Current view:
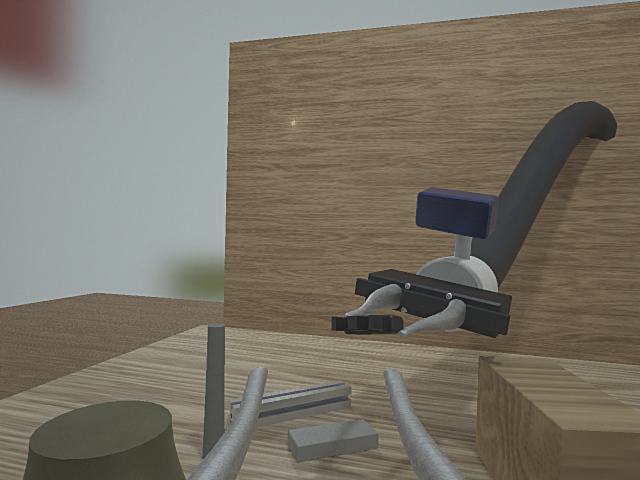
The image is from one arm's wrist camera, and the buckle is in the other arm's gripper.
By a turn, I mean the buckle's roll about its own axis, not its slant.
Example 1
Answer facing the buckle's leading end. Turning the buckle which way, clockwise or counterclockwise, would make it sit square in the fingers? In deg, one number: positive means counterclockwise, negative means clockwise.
-17.5
